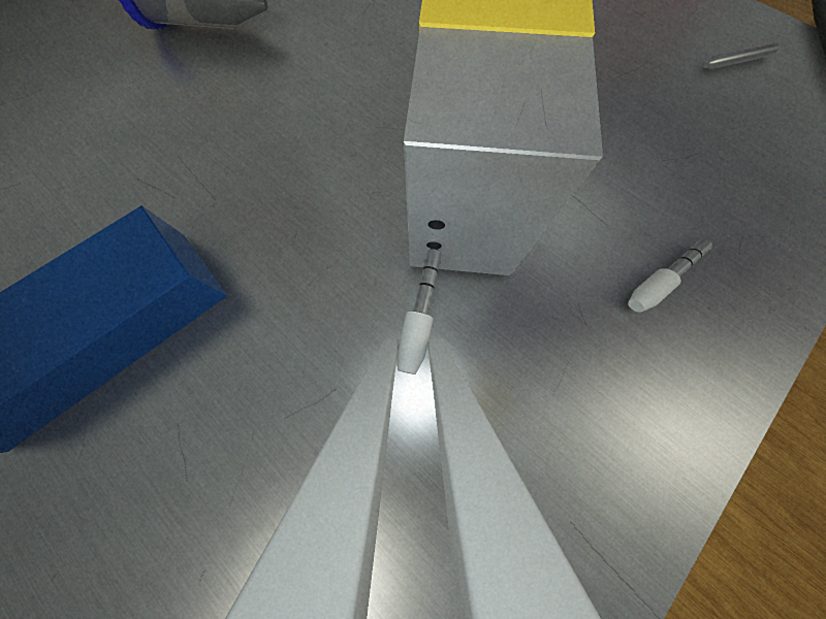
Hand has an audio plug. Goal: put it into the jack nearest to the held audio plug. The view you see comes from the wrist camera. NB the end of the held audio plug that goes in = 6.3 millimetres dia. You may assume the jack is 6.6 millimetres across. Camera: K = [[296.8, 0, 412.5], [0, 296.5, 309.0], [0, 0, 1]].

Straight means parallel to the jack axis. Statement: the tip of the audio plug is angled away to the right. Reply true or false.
true
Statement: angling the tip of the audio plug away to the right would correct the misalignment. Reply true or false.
false
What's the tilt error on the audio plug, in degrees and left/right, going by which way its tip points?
7° right
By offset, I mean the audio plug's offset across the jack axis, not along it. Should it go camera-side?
Yes.
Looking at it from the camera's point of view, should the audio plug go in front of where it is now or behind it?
front
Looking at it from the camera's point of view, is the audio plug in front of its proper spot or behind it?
behind
